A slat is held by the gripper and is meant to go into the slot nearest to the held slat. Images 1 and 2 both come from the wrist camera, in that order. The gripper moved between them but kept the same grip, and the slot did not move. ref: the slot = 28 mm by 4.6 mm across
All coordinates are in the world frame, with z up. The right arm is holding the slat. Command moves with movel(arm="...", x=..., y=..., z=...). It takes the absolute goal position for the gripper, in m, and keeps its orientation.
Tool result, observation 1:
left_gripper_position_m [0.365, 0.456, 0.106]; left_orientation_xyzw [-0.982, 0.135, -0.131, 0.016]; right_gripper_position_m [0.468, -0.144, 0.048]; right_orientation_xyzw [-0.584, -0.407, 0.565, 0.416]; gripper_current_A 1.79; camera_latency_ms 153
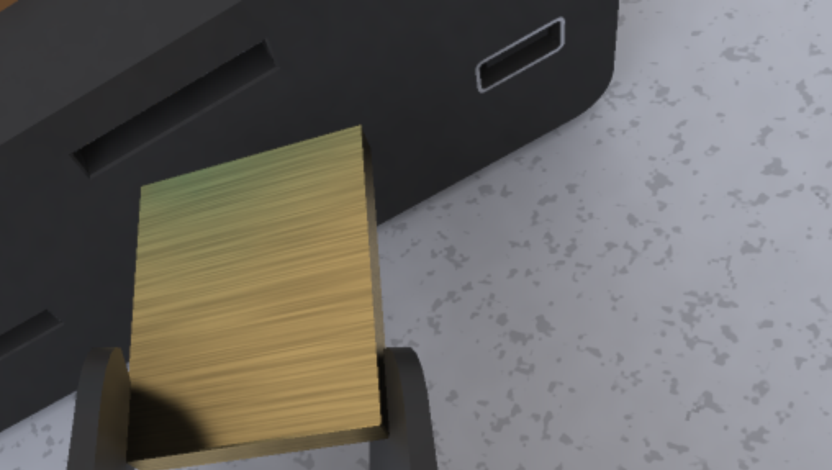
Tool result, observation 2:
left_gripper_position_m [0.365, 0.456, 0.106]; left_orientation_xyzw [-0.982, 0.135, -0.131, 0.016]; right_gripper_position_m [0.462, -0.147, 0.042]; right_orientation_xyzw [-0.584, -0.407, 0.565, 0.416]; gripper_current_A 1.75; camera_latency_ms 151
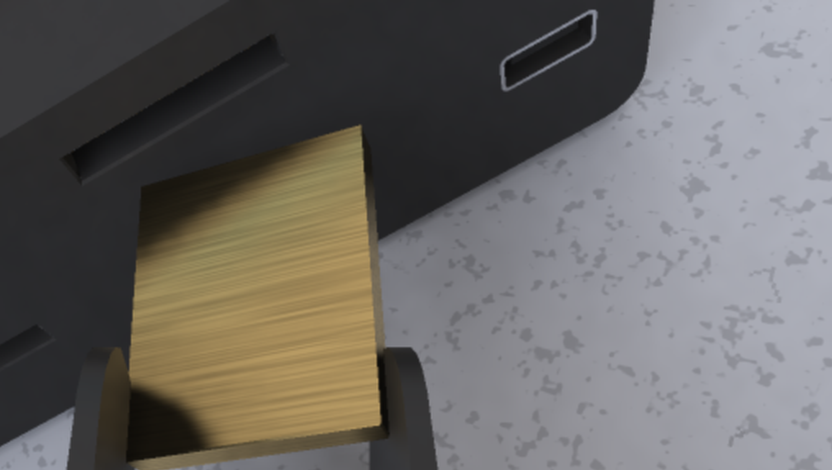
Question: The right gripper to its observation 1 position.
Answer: movel(arm="right", x=0.468, y=-0.144, z=0.048)

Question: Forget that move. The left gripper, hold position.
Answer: movel(arm="left", x=0.365, y=0.456, z=0.106)

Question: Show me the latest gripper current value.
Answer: 1.75 A
